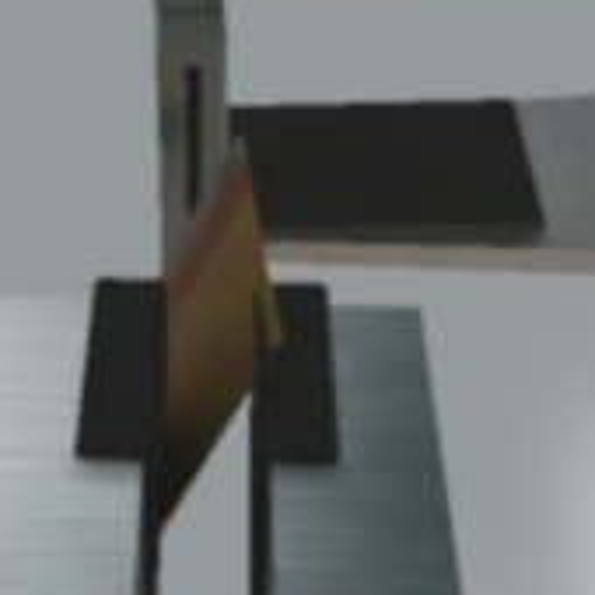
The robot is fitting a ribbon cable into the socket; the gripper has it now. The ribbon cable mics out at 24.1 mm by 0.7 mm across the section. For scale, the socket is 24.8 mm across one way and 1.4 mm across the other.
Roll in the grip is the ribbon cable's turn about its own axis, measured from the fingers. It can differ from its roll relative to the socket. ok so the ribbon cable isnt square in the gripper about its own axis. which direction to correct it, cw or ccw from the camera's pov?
ccw
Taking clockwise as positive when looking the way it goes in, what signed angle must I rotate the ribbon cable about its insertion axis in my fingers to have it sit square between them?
-26°
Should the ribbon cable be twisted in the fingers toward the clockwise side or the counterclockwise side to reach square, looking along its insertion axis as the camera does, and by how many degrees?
the counterclockwise side, 26 degrees
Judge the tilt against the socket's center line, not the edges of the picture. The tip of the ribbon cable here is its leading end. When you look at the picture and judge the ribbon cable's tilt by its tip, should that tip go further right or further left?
The tip should go further right.
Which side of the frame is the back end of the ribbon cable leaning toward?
Right
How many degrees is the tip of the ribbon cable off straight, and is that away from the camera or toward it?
11°, away from the camera
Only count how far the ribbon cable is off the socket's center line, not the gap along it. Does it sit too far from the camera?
Yes.
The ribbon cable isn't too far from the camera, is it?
Yes, it is.
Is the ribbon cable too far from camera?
Yes
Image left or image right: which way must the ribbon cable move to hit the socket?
Image right
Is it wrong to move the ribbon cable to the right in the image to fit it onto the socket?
No
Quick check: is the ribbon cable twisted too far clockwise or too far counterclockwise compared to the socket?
clockwise
